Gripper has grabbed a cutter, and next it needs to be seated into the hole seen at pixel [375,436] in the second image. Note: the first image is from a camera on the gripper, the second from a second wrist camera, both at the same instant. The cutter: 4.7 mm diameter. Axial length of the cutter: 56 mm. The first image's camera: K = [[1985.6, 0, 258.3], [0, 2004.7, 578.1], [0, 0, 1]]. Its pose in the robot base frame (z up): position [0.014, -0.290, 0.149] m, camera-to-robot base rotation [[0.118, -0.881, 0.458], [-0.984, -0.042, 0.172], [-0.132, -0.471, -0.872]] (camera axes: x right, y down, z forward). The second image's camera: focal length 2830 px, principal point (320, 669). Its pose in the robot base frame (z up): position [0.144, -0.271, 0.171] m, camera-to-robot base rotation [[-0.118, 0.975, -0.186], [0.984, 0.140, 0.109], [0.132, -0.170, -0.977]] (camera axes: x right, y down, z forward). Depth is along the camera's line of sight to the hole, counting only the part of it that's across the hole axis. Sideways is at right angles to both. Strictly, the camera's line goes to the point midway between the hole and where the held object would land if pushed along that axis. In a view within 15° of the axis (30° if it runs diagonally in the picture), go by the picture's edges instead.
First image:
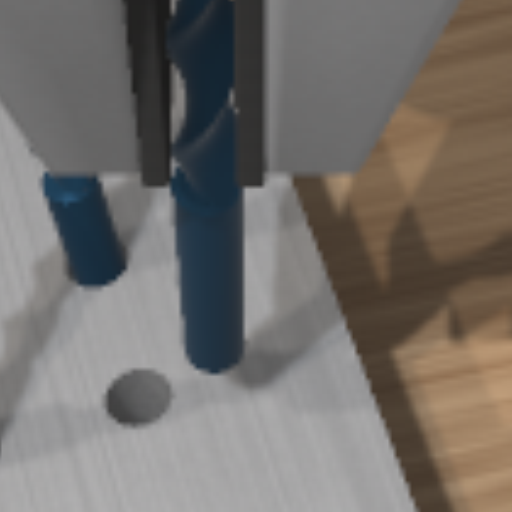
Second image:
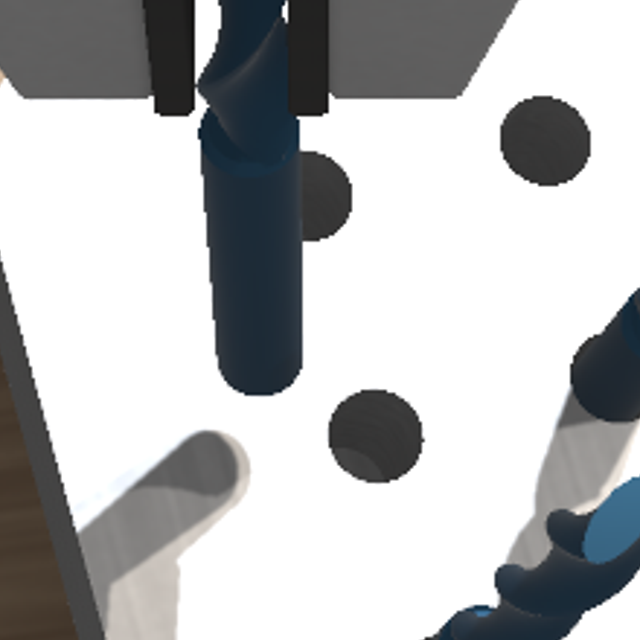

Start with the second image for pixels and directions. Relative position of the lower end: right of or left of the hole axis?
left

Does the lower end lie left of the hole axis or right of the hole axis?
left

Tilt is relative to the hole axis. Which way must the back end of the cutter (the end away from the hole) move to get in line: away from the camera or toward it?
Toward it

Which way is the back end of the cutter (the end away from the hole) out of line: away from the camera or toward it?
Away from the camera

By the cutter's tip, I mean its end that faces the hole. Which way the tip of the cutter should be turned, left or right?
It should be turned to the left.

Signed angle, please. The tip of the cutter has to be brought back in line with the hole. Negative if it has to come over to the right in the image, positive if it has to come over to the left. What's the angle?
11°
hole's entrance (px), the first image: (138, 397)
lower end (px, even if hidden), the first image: (214, 348)
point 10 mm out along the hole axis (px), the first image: (114, 326)
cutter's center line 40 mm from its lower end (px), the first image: (200, 46)
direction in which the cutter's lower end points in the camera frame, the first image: [0.00, 0.33, 0.94]
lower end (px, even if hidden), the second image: (260, 361)
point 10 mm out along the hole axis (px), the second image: (403, 389)
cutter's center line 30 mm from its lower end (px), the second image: (246, 69)
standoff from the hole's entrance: 8 mm
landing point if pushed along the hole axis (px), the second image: (243, 402)
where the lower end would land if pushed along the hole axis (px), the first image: (230, 408)

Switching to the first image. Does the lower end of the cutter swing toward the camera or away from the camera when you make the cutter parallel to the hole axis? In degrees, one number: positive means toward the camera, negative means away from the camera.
11

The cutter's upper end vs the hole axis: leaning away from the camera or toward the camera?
toward
